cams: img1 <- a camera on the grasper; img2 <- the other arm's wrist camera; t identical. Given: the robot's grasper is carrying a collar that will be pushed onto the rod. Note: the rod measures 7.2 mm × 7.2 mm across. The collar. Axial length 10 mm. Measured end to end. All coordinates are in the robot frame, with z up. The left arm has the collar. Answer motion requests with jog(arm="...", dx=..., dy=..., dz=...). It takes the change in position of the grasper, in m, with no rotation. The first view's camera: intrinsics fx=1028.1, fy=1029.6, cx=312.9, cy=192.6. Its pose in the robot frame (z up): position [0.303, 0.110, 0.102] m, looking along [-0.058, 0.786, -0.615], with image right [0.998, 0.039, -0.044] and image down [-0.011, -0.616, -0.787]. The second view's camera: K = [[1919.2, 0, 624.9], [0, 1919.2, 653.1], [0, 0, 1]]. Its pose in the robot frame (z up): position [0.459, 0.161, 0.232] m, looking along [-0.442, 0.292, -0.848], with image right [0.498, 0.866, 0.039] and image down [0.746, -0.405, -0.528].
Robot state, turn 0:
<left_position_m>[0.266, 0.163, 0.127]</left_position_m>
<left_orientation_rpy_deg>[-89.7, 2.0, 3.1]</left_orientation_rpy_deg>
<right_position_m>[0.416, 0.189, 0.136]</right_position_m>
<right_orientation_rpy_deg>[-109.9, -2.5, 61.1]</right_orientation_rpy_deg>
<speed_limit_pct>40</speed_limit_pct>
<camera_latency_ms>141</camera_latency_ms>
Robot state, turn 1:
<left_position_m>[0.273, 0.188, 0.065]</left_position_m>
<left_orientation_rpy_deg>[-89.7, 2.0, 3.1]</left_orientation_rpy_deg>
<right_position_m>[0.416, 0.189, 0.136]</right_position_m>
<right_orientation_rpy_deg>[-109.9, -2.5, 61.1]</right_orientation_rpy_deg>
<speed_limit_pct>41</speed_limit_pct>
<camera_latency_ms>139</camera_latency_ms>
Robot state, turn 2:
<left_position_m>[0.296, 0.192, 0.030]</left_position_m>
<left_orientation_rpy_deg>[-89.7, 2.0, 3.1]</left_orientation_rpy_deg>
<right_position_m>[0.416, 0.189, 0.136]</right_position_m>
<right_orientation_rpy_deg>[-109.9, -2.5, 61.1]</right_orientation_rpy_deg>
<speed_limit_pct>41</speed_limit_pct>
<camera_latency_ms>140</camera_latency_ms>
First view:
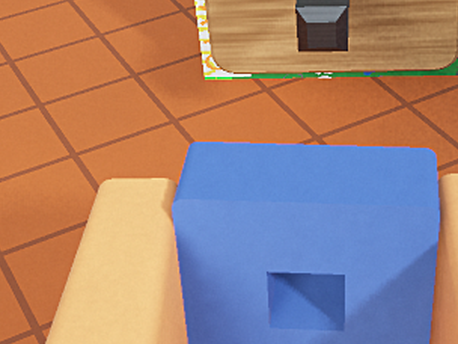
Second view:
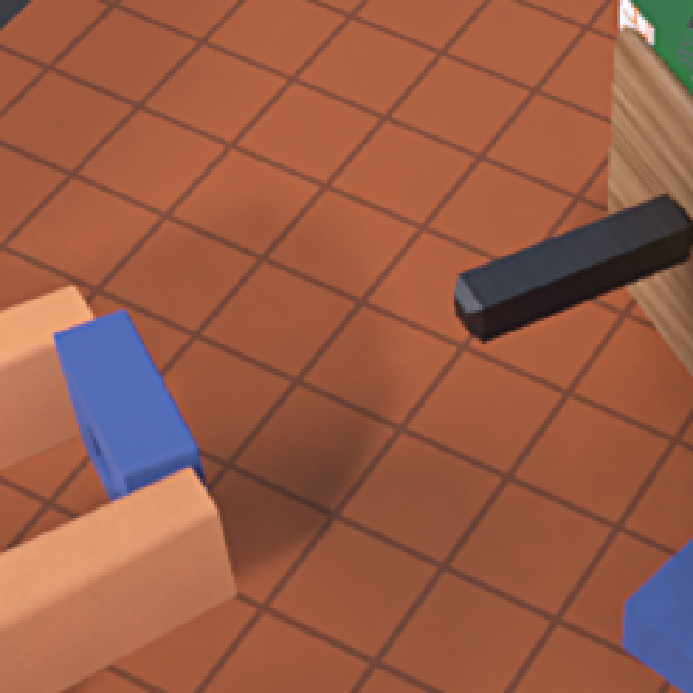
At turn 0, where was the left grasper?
[0.266, 0.163, 0.127]
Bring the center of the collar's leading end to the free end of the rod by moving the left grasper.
jog(arm="left", dx=0.000, dy=0.043, dz=0.001)
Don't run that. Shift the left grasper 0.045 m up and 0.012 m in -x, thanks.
jog(arm="left", dx=-0.012, dy=0.000, dz=0.045)
